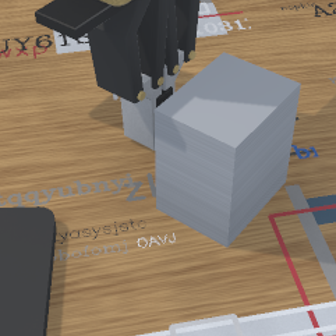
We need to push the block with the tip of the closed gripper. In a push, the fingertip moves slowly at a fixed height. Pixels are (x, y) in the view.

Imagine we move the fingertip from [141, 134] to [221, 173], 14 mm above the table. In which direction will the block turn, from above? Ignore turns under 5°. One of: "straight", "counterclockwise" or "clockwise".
straight
